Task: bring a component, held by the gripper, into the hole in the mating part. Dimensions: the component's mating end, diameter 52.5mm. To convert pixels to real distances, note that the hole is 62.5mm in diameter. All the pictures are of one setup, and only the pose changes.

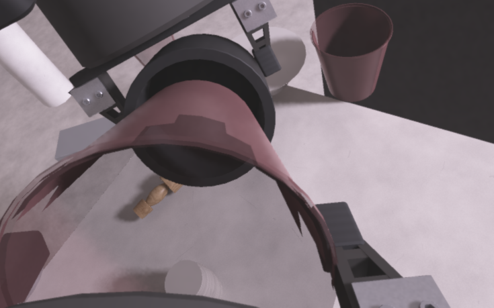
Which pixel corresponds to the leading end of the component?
(197, 137)

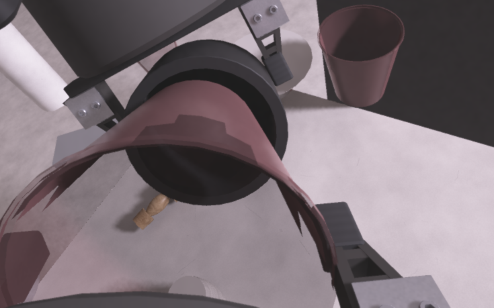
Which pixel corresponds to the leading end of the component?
(197, 137)

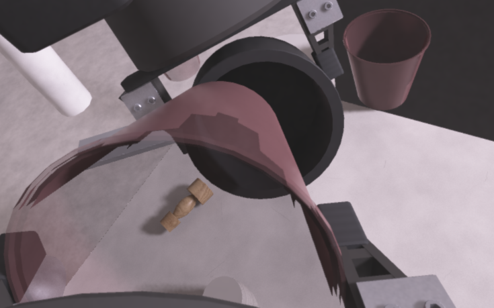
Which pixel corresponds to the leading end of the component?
(221, 138)

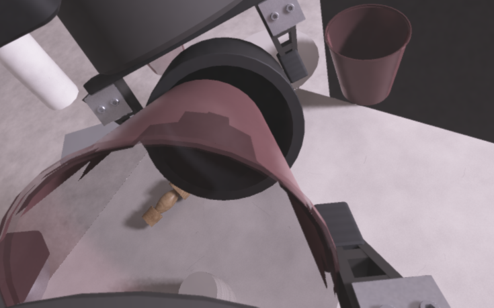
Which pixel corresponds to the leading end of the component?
(206, 136)

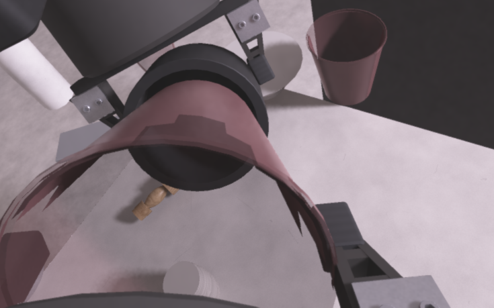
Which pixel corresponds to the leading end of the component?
(197, 137)

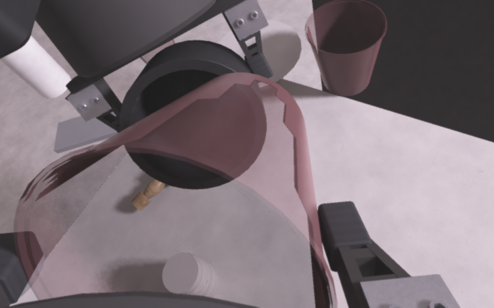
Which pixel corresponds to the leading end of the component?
(244, 129)
